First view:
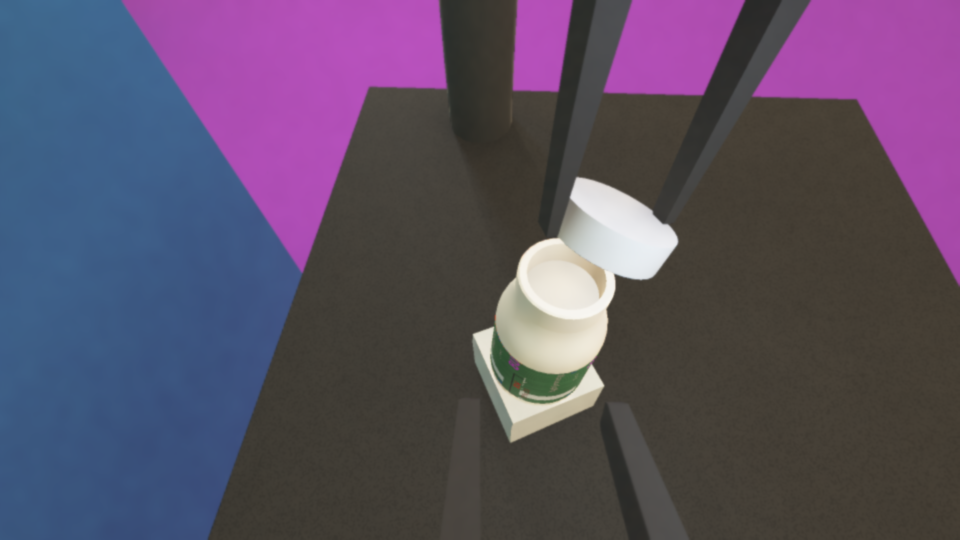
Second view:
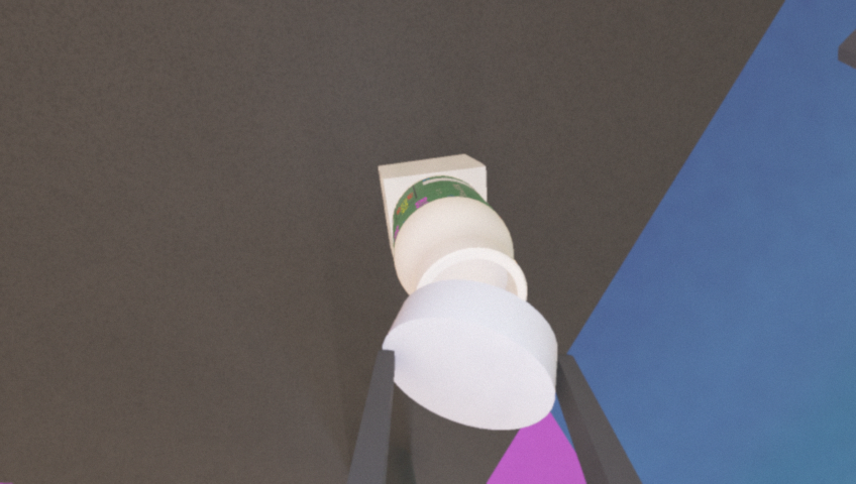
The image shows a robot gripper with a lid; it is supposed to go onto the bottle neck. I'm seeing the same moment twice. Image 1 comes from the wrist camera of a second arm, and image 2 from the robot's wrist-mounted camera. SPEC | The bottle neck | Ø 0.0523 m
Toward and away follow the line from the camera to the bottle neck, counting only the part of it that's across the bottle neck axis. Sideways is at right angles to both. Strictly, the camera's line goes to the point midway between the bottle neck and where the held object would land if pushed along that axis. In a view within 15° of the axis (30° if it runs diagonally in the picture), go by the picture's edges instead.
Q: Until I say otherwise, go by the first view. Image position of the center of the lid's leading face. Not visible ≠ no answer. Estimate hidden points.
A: [601, 240]
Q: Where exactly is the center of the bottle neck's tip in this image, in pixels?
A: [566, 275]
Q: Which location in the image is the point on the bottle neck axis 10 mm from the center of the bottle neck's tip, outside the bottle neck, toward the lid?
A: [570, 264]
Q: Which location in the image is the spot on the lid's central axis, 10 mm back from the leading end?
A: [612, 223]
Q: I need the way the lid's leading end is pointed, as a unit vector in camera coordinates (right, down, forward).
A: [-0.37, 0.77, 0.51]
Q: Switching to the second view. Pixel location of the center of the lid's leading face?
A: [473, 339]
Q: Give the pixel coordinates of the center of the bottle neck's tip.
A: [471, 301]
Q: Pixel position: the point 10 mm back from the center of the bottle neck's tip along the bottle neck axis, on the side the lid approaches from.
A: [477, 313]
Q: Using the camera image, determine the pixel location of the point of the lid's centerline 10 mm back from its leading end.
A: [467, 361]
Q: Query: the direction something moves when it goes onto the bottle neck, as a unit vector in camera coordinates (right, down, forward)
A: [-0.11, -0.41, 0.91]
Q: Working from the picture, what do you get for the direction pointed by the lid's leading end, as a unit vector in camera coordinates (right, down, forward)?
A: [0.32, -0.59, 0.74]
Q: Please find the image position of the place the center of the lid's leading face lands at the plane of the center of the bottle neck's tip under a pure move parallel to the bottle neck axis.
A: [456, 289]
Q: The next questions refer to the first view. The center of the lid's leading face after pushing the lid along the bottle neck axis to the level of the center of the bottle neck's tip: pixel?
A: [584, 281]
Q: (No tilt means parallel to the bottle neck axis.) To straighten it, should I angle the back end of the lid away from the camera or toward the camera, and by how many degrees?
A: Toward the camera, 26.7 degrees
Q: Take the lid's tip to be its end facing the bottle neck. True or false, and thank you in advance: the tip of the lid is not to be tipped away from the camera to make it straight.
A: False
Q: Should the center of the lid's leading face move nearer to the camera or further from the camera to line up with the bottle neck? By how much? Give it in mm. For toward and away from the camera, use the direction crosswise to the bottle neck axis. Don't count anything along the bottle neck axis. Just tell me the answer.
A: further, 0.1 mm
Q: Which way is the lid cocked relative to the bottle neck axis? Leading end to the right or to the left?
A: left
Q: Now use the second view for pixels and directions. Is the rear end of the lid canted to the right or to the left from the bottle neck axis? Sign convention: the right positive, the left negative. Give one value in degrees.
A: -27.9
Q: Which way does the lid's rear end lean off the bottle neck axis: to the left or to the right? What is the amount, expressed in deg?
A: left, 27.9 deg
